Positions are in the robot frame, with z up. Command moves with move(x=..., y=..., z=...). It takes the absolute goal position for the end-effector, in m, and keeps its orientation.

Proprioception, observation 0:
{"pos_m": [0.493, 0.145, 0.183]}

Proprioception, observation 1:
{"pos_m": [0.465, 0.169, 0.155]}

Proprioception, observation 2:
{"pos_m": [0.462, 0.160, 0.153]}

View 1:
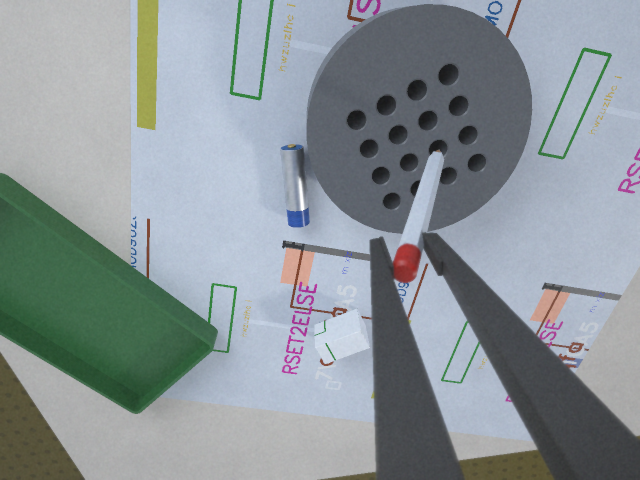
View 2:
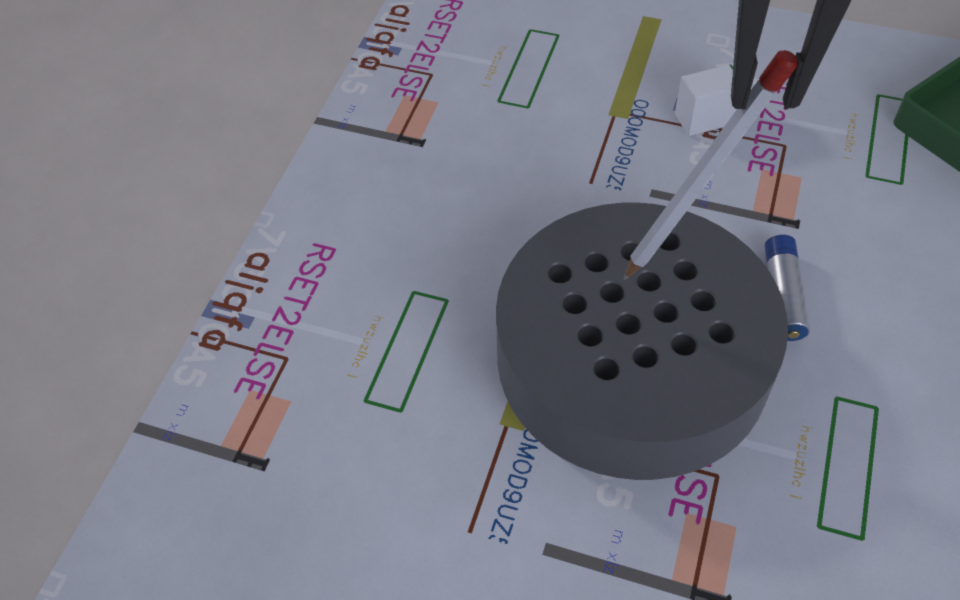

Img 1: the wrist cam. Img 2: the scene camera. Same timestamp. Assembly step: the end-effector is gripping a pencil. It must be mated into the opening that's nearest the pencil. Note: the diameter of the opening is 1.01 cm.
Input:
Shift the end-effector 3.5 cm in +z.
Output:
move(x=0.462, y=0.160, z=0.188)
